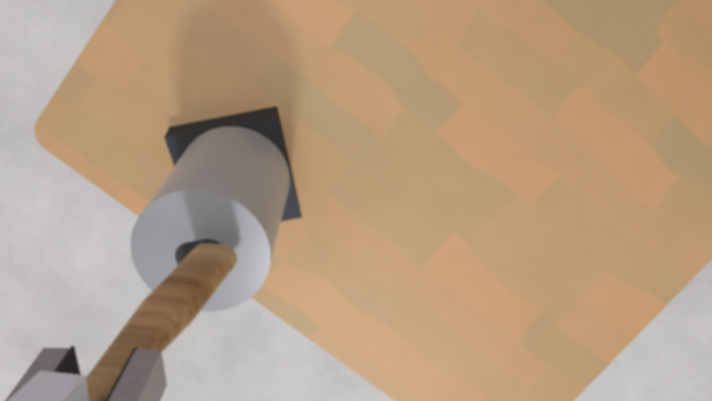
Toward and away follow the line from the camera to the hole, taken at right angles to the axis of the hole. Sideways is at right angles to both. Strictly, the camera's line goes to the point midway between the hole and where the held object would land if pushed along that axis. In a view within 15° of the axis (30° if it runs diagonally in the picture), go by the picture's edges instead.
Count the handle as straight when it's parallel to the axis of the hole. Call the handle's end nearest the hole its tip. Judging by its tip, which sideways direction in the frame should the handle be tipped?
Left
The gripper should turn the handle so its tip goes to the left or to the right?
So the tip goes to the left.
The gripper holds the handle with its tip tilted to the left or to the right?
The tip is tilted to the right.
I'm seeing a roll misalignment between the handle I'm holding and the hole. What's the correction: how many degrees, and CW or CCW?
12° CCW
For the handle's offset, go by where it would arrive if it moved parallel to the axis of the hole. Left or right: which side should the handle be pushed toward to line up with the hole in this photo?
left
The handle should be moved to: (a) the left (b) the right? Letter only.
a
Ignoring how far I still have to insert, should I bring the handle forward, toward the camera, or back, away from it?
I should bring it back.
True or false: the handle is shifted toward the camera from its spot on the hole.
True
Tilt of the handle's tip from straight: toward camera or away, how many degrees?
Away, 3°
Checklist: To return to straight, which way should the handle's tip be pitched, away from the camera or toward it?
The tip should be pitched 3° toward the camera.
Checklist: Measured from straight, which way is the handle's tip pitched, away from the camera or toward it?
The tip is pitched 3° away from the camera.
